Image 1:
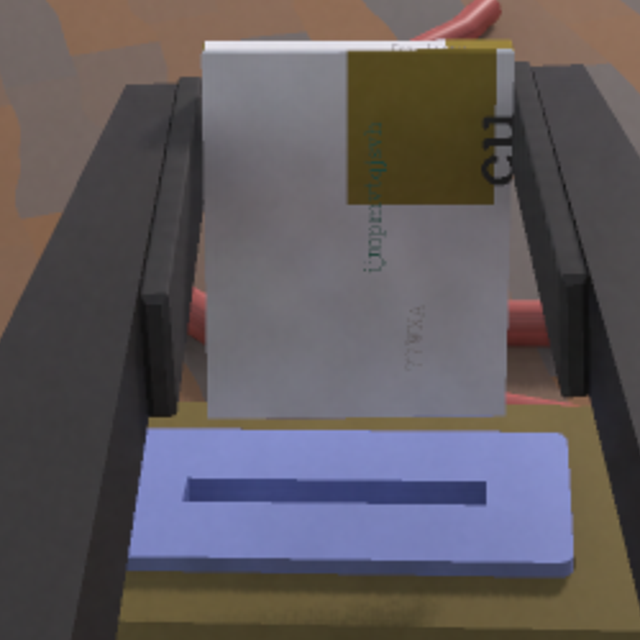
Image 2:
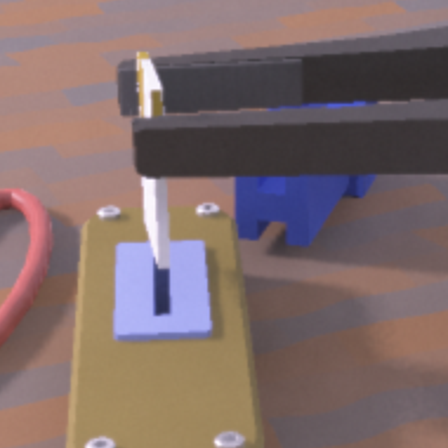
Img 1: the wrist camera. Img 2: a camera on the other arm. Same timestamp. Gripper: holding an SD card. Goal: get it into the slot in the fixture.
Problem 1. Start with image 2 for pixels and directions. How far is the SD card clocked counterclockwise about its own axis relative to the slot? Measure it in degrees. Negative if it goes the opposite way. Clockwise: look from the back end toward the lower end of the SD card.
+5.5

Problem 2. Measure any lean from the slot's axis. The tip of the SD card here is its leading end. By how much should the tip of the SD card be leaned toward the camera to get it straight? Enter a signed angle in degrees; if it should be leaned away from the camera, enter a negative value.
-2.6°

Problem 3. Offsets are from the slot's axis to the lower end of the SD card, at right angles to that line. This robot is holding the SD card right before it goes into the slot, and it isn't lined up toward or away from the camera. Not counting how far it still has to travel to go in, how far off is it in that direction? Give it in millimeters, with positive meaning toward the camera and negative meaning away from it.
-2.1 mm

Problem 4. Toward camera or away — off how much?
2.1 mm away from the camera.
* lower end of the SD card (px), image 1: (356, 411)
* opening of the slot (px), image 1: (334, 491)
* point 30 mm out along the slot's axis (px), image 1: (317, 155)
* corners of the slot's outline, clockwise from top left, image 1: (187, 478), (486, 481), (486, 505), (181, 501)
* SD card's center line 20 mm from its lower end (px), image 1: (357, 187)
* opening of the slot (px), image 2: (161, 284)
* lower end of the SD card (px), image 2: (157, 244)
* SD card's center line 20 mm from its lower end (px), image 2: (152, 137)
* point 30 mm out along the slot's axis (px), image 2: (153, 127)
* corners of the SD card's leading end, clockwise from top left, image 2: (145, 221), (156, 220), (170, 268), (158, 269)
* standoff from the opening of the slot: 7.2 mm
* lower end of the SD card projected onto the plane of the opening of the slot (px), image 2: (159, 280)
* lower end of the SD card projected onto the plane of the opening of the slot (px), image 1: (360, 488)

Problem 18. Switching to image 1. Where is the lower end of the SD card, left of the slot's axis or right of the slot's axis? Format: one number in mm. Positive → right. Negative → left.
+2.1
